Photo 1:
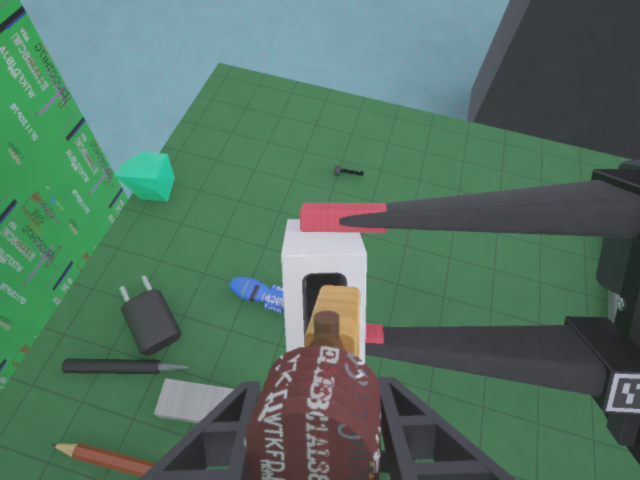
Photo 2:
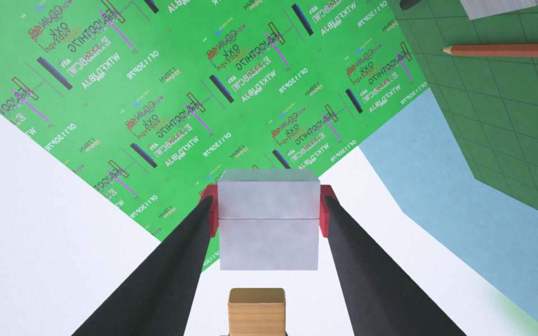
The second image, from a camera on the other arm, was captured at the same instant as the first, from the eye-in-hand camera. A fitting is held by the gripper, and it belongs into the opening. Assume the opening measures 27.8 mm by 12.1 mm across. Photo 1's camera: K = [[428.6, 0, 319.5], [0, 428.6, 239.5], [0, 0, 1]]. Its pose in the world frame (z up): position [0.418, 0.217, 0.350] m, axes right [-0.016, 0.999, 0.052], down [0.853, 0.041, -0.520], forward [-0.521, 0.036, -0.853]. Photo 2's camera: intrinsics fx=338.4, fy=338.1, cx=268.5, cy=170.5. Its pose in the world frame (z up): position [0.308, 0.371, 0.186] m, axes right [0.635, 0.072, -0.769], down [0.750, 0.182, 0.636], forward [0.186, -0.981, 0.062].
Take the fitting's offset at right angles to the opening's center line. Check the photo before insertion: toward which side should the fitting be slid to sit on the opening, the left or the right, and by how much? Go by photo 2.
The right, 5.6 mm
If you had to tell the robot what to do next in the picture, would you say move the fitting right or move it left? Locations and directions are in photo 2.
I'd say move it right.
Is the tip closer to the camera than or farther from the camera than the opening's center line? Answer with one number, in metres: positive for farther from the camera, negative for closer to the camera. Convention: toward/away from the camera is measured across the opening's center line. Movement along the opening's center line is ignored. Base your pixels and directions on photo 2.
-0.0038
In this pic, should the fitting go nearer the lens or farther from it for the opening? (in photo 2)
Farther
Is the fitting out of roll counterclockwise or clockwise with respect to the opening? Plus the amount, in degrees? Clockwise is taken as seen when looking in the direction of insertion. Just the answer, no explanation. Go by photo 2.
0°
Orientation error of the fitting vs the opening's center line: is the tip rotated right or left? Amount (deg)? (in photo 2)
1° left
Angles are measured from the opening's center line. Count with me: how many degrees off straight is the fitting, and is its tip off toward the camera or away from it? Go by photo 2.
10 degrees, toward the camera.
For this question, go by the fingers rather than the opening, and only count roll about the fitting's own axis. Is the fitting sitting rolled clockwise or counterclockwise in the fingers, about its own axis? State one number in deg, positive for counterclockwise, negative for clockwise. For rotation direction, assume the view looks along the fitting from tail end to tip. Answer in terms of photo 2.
0
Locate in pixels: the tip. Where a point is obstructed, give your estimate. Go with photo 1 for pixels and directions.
[340, 327]
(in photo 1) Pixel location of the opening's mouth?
[325, 315]
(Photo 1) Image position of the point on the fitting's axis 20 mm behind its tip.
[332, 371]
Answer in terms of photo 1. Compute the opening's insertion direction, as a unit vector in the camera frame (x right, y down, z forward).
[-0.02, -0.33, 0.94]
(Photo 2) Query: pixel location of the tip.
[256, 295]
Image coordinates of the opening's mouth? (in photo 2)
[269, 257]
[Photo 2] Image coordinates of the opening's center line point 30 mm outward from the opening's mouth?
[269, 316]
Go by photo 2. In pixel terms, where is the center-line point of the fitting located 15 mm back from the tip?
[257, 320]
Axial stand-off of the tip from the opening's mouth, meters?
0.0167 m
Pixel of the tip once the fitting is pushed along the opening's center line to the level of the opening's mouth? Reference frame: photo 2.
[256, 261]
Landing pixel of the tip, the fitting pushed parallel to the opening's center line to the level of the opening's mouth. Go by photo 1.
[337, 299]
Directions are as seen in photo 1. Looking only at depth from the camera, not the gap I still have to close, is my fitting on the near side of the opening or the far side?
It's on the near side.
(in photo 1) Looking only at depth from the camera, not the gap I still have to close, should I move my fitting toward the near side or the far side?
Toward the far side.
